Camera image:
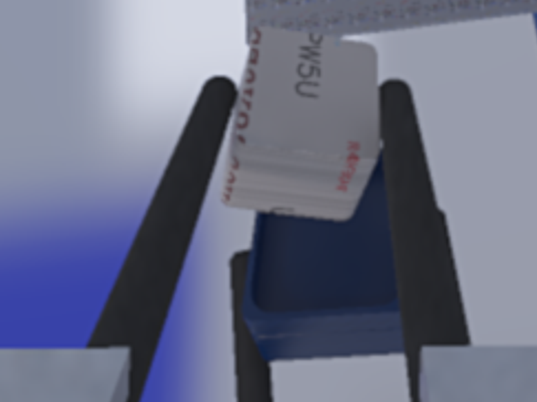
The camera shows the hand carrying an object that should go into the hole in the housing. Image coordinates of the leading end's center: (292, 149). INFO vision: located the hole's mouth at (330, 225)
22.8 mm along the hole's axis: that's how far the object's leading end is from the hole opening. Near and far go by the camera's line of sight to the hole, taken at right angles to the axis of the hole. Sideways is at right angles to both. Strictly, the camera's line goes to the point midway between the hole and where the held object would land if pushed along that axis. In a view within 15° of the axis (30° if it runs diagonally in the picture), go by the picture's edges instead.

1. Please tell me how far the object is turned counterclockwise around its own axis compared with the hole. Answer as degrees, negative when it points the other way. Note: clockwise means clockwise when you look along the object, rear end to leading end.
1.2
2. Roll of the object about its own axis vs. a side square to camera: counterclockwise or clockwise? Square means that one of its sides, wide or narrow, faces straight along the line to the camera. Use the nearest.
counterclockwise
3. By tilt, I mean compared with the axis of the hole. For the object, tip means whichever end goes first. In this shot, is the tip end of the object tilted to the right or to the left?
It's tilted to the left.
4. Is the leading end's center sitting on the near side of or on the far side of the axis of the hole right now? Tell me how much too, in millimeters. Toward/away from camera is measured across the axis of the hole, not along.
11.4 mm to the far side
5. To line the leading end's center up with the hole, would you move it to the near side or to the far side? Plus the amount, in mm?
11.4 mm to the near side
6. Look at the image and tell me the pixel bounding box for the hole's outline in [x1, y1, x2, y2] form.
[246, 150, 405, 314]
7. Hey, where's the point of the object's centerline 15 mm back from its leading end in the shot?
(303, 116)
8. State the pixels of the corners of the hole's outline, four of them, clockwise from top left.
(267, 160), (400, 150), (405, 304), (246, 314)
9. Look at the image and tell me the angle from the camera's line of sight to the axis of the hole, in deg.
28.4
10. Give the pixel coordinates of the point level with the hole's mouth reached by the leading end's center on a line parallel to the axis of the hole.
(305, 194)
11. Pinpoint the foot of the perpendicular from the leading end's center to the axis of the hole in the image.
(317, 180)
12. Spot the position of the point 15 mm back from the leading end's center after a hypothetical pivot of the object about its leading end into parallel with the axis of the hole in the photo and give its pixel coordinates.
(282, 116)
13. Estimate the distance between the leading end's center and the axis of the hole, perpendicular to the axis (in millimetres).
12.0
